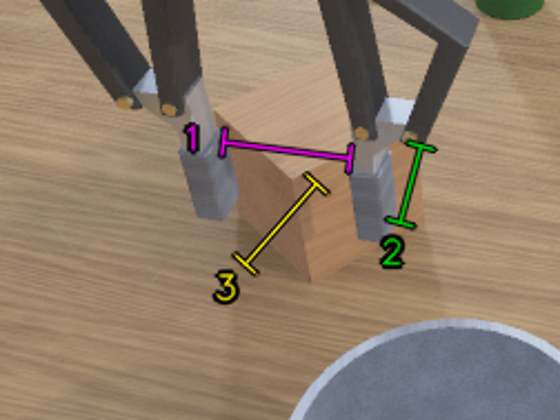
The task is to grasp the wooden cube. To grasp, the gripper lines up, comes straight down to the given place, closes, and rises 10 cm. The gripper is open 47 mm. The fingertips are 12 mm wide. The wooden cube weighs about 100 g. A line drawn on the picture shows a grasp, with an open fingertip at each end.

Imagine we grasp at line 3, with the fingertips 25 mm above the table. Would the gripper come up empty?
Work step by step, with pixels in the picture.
Open fingertips: (245, 264) and (316, 183)
Way in: a finger hits the wooden cube at (323, 127).
Answer: Yes
